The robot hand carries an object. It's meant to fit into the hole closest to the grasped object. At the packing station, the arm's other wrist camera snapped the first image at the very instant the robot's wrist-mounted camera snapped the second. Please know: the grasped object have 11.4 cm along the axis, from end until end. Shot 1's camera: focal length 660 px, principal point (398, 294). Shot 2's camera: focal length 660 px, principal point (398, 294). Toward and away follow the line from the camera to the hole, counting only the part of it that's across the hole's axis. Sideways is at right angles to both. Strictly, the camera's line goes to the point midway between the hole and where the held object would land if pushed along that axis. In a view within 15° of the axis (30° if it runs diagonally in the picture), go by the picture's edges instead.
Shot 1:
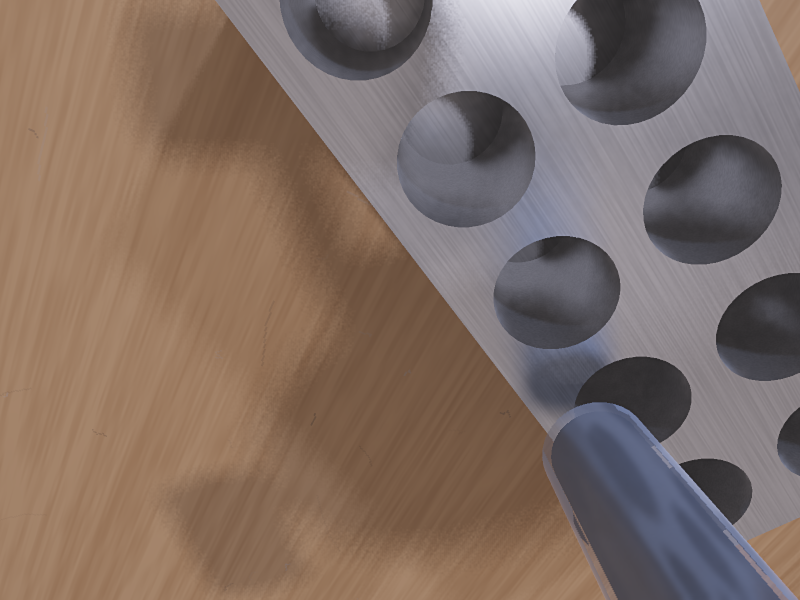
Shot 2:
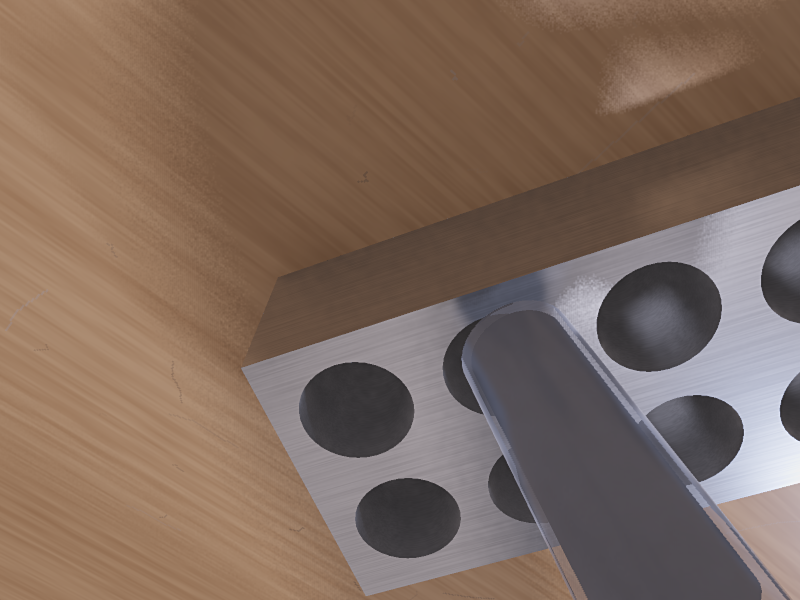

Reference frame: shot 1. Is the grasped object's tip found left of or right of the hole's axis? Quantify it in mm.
12 mm left
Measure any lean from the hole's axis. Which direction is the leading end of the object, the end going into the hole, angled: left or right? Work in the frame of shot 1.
left
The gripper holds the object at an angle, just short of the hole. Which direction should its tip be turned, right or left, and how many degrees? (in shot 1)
Right, 7 degrees
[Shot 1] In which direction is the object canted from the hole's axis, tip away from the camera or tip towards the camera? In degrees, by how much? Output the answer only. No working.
11° away
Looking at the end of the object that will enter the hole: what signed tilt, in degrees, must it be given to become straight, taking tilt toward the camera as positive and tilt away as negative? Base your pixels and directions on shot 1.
11°
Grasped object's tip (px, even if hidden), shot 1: (594, 450)
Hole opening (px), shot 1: (632, 406)
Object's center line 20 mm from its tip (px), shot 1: (625, 497)
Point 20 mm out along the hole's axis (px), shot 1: (661, 461)
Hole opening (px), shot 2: (502, 366)
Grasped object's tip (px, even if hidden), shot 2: (515, 347)
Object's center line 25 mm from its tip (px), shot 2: (565, 427)
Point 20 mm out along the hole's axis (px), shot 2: (516, 417)
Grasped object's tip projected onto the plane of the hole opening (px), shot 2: (506, 319)
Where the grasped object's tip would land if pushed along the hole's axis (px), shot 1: (581, 416)
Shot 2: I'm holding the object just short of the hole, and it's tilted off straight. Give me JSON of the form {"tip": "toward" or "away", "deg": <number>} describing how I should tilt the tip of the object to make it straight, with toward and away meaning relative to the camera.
{"tip": "away", "deg": 8}
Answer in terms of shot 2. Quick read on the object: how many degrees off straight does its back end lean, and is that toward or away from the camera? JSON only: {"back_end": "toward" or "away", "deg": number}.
{"back_end": "away", "deg": 8}
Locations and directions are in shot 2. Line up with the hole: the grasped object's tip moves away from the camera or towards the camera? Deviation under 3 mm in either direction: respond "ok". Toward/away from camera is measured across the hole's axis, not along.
Away
